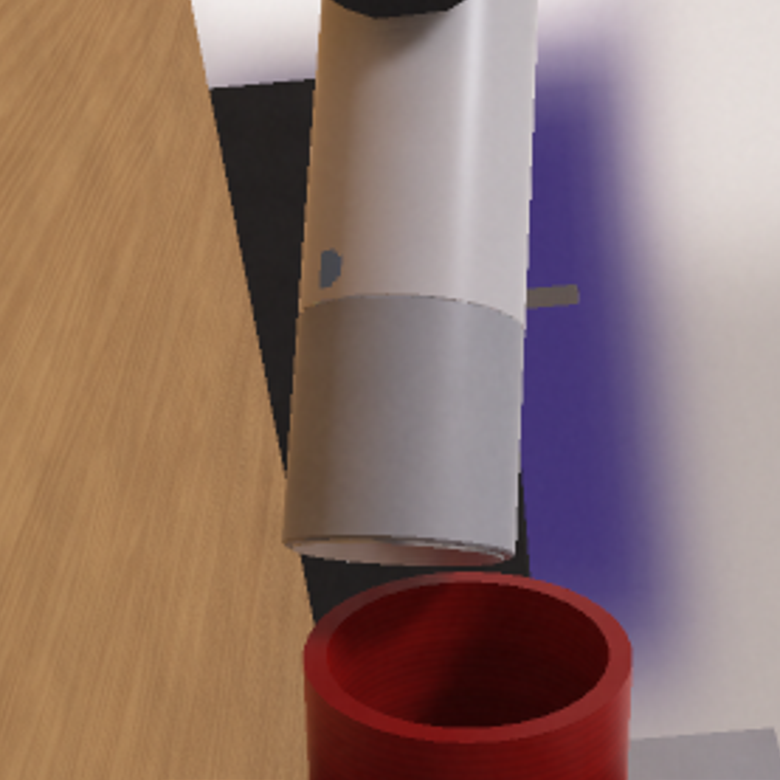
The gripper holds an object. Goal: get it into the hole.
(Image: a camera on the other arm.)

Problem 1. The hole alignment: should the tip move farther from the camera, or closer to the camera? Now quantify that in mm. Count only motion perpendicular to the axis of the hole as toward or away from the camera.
closer, 3.8 mm

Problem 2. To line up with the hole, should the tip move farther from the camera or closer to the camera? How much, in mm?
closer, 3.8 mm

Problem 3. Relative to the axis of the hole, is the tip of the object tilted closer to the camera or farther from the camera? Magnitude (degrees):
closer, 32.6°

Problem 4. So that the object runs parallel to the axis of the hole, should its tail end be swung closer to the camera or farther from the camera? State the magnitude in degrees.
closer, 32.6°
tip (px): [398, 555]
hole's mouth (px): [467, 648]
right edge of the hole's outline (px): [608, 645]
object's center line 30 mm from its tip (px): [424, 96]
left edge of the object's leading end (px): [281, 549]
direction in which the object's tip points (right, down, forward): [-0.05, 0.98, -0.20]
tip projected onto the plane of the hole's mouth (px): [399, 617]
